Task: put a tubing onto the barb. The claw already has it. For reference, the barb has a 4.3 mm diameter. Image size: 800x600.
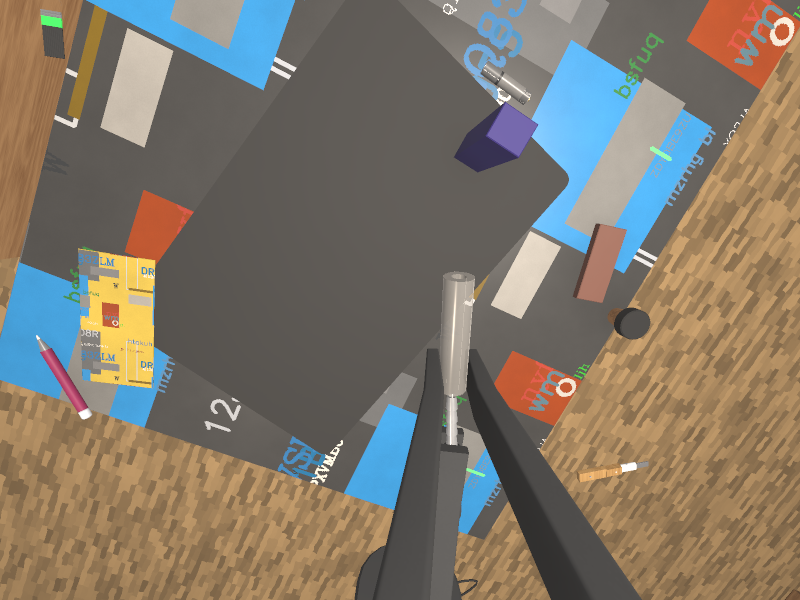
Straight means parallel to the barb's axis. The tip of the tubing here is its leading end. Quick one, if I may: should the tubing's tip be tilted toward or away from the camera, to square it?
Toward

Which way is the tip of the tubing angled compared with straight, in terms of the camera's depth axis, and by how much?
Away from the camera, 8.7°

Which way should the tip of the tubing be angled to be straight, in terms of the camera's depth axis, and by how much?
Toward the camera, 8.7°

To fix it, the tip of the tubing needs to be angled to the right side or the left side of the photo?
It needs to be angled to the right side.

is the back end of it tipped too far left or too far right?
right

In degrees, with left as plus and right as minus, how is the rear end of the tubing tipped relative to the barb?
-2.9°
